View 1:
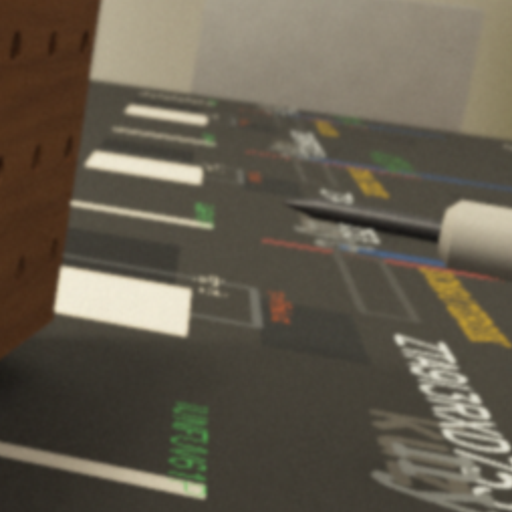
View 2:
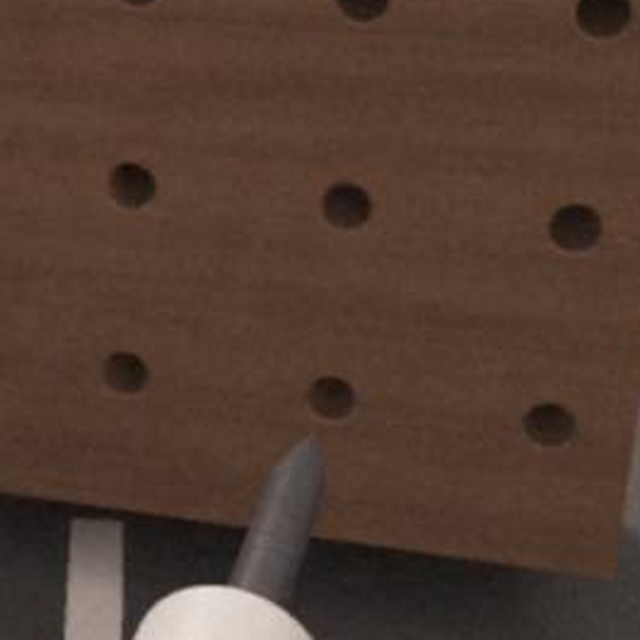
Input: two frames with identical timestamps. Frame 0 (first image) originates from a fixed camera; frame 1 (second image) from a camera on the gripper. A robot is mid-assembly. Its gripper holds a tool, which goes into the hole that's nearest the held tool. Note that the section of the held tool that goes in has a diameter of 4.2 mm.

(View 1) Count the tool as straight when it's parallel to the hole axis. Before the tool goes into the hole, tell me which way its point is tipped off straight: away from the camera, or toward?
Away
